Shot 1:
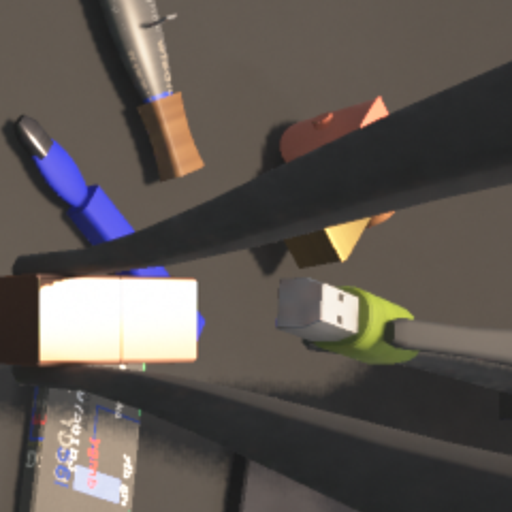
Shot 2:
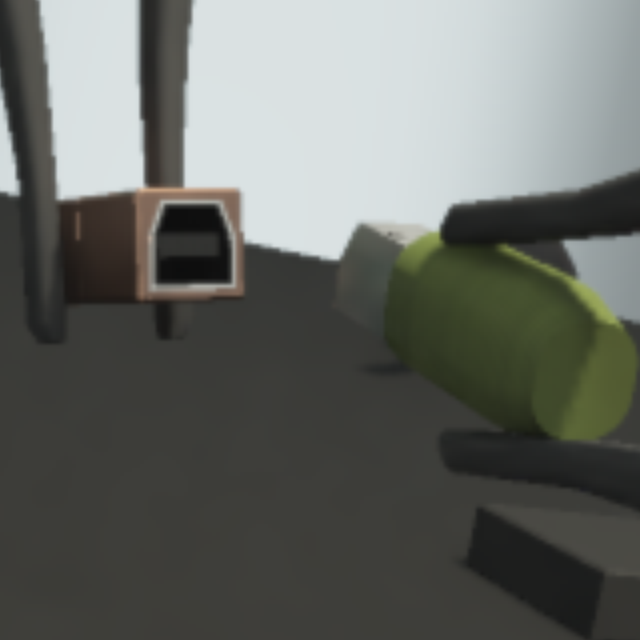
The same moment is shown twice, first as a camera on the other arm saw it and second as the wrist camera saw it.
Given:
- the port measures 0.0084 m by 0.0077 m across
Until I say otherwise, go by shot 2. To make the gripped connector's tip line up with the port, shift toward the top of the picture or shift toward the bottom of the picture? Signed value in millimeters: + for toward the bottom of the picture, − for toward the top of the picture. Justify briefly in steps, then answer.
Leading end at [383, 265], port at [192, 244]
Gap along the axis ≈ 28.6 mm
Pushed straight in, it lands at [218, 273]
Its miss has a component of 30.3 px toward the bottom of the picture
Scale that way ≈ 10.44 px/mm
Offset = 30.3 / 10.44 = 2.9 mm
So: -2.9
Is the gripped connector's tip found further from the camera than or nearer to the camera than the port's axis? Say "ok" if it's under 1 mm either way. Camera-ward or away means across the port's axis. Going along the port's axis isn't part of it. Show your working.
Shot 2: leading end at [383, 265], port at [192, 244]
Shot 1: leading end at [299, 302], port at [169, 319]
Let g be the gap along the axis, d the offset away from shot 2's camera, and s the offset downward in shot 2
s ≈ 2.9 mm
In shot 2 it looks 15.7 mm out along the axis: 0.47 g + 0.88 d - 0.01 s = 15.7
In shot 1 it looks 19.2 mm out along the axis: 0.74 g + 0.02 d - 0.68 s = 19.2
Solving: g = 28.5 mm, d = 2.6 mm
So: Further
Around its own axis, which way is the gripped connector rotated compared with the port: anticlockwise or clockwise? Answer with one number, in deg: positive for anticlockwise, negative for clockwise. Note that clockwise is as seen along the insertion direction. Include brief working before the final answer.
Across its leading end, its midline runs from [377, 307] to [389, 222]
Matched to the port, that would run from [379, 307] to [387, 222]
So it's rolled about 3° clockwise
So: -3
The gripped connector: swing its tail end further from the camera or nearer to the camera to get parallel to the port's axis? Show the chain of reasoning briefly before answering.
Leading end at [383, 265]
30 mm back along its center line: [550, 361]
If it were straight, that would be at [622, 253]
The difference has a component of 64.3 px nearer to the camera
At about 11.44 px/mm, that's 64.3 / 11.44 = 5.6 mm
Its tail end leans asin(5.6 / 30) = 11° that way, so its leading end points further from the camera
So: Further
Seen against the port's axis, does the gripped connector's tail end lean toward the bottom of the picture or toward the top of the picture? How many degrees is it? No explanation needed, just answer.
Down, 14 degrees
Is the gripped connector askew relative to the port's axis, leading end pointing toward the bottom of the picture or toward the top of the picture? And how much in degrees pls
Up, 14 degrees
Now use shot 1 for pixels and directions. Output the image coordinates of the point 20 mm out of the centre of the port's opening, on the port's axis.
[273, 319]
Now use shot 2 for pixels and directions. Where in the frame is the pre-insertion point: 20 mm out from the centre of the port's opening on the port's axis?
[301, 236]
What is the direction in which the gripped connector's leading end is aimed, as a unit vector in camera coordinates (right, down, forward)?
[-0.27, -0.27, 0.93]
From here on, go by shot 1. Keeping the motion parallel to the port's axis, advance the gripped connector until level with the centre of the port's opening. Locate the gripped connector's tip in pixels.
[155, 301]
